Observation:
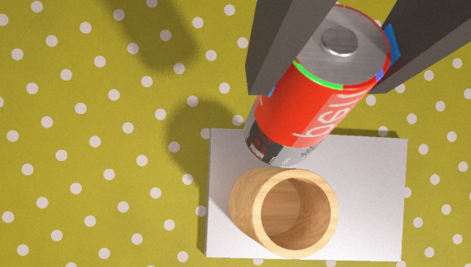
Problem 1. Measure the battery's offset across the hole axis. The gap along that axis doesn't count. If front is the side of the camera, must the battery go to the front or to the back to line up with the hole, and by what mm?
To the back, 12.2 mm.

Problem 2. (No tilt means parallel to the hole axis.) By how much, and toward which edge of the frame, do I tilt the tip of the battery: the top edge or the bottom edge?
21.6° toward the top edge

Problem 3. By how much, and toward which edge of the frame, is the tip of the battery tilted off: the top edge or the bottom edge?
21.6° toward the bottom edge

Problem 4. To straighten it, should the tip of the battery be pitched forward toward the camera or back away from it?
The tip should be pitched forward toward the camera.

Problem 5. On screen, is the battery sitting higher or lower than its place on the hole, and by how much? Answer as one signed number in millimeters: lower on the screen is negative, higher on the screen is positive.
+29.4 mm

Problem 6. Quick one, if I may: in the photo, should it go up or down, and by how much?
Down, 29.4 mm
